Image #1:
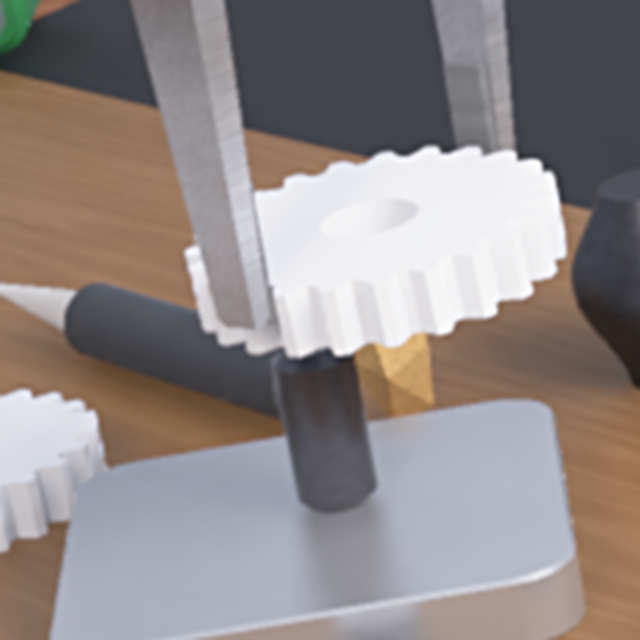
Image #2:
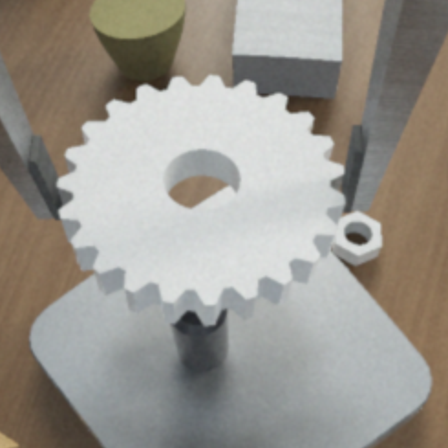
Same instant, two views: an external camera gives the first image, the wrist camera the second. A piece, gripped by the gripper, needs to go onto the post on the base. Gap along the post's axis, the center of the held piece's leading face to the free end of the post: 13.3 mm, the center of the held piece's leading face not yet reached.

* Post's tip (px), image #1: (310, 345)
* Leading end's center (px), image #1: (383, 278)
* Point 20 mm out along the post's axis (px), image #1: (288, 229)
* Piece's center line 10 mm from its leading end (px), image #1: (370, 219)
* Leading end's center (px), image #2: (201, 204)
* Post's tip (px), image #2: (197, 305)
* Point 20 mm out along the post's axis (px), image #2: (191, 265)
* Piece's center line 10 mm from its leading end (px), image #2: (201, 179)
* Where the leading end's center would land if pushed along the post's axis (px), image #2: (204, 234)
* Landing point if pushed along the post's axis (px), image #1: (397, 356)

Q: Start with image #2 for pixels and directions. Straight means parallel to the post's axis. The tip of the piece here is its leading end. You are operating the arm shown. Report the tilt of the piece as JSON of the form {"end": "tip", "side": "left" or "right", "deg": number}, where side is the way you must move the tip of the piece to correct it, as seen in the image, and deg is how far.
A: {"end": "tip", "side": "right", "deg": 3.1}

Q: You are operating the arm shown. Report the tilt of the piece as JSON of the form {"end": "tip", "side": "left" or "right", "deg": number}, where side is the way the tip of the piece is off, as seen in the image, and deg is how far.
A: {"end": "tip", "side": "left", "deg": 3.1}

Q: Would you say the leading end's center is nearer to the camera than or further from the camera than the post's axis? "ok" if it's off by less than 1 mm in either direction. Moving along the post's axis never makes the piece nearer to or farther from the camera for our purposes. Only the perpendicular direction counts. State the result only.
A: Further

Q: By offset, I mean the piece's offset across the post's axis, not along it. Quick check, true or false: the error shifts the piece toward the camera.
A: False

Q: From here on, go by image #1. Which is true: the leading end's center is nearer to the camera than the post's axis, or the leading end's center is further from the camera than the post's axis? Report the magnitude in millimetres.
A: Nearer, 13 mm

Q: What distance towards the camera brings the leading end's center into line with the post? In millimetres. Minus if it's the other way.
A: -13
